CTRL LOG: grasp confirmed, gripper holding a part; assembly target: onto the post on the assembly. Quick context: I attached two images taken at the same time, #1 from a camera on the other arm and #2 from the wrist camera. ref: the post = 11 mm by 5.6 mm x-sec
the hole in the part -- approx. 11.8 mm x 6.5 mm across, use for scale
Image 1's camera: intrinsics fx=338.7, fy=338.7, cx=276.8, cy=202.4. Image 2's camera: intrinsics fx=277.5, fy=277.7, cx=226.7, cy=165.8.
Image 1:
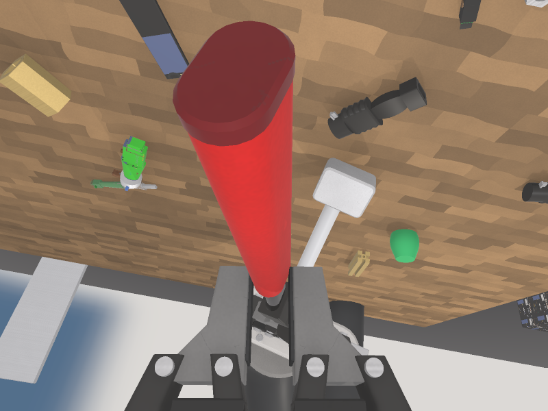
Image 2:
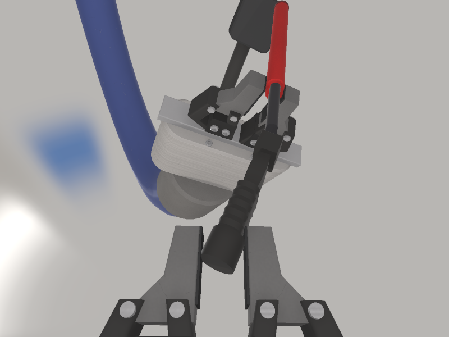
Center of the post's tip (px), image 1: (275, 292)
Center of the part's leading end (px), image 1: (275, 297)
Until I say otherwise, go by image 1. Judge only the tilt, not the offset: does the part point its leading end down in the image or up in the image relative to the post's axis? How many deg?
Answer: Up, 6 degrees
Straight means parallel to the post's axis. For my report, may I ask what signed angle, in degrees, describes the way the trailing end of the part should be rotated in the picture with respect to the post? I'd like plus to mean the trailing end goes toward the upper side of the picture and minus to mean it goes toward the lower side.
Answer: +6°
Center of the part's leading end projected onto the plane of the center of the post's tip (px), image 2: (271, 132)
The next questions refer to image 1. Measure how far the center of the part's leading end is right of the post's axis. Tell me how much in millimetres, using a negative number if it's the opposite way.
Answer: -0.6
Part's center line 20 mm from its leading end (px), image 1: (286, 309)
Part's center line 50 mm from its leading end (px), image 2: (228, 237)
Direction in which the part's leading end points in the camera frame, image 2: [0.40, -0.76, 0.51]
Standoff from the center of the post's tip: 6.8 mm
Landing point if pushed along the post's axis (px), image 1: (274, 294)
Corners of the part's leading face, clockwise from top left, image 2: (262, 129), (284, 136), (278, 156), (258, 149)
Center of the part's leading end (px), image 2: (270, 143)
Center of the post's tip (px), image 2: (271, 131)
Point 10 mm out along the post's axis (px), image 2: (269, 147)
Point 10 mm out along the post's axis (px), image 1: (276, 297)
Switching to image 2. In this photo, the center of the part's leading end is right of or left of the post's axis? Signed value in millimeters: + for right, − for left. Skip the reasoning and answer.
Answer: +0.2
